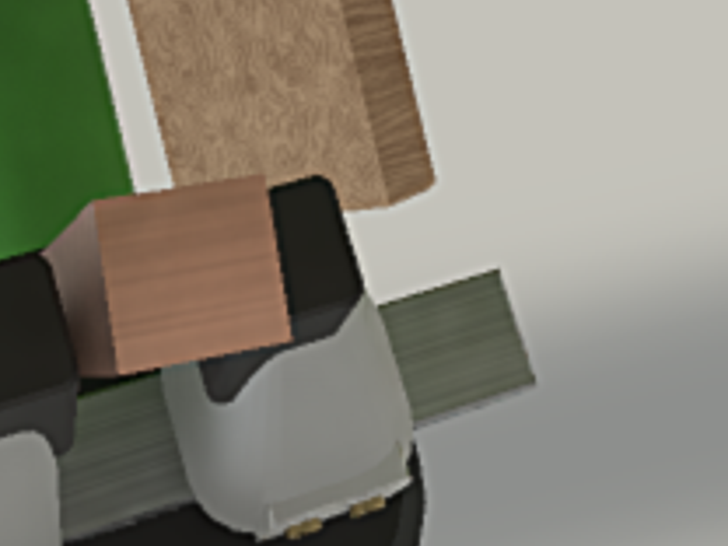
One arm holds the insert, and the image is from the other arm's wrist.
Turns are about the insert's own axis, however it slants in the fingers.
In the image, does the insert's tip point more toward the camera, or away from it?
Toward

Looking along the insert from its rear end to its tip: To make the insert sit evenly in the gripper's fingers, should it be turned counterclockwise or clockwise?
Clockwise

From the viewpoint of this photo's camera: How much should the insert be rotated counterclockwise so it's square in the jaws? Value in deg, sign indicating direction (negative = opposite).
6
